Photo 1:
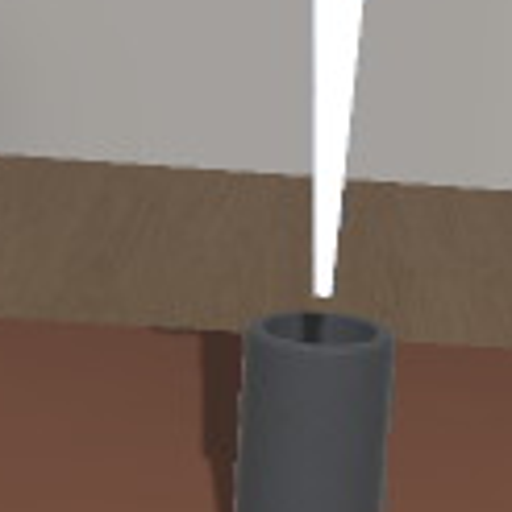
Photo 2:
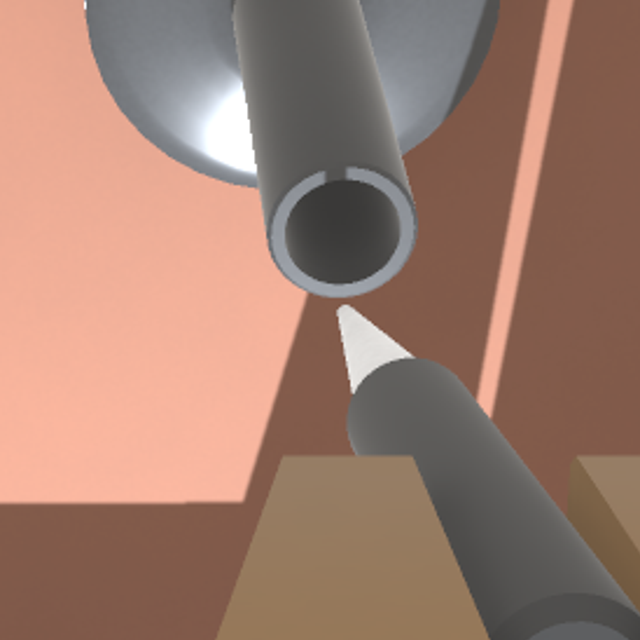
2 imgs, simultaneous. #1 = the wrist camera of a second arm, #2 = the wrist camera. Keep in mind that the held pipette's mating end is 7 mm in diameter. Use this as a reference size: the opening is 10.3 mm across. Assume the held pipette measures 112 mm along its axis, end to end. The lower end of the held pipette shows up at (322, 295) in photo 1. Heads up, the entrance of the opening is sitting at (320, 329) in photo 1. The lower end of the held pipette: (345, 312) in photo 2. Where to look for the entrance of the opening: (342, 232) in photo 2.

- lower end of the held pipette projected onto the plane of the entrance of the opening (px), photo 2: (340, 287)
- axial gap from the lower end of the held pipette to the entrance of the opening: 5 mm
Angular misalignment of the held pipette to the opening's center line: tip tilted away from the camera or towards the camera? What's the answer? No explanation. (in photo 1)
towards
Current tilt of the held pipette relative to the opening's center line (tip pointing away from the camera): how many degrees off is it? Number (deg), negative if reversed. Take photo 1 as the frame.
-21
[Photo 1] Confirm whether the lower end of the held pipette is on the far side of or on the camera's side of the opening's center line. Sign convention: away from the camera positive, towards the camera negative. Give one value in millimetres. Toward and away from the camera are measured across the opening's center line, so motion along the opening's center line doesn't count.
-5
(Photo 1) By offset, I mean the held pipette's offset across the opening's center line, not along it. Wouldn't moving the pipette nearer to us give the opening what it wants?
No
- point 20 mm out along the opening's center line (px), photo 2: (366, 346)
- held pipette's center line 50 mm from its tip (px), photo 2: (410, 421)
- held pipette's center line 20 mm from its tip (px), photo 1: (334, 69)
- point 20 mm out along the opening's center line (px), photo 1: (335, 109)
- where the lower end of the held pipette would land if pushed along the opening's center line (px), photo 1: (319, 345)
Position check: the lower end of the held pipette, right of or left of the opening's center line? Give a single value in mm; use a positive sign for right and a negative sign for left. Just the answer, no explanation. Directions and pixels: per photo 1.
0
